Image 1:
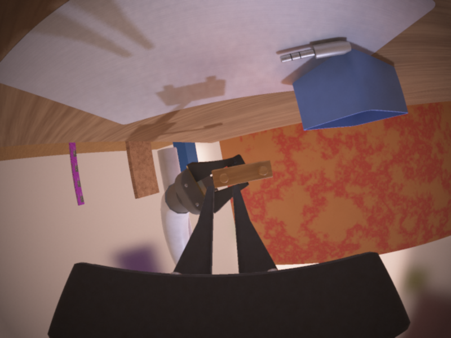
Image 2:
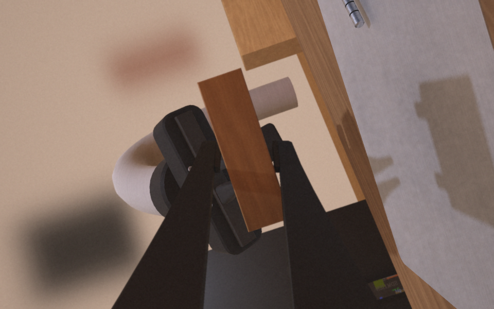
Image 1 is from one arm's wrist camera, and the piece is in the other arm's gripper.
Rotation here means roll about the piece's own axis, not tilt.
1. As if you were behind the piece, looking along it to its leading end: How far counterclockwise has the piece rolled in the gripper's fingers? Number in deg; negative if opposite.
19
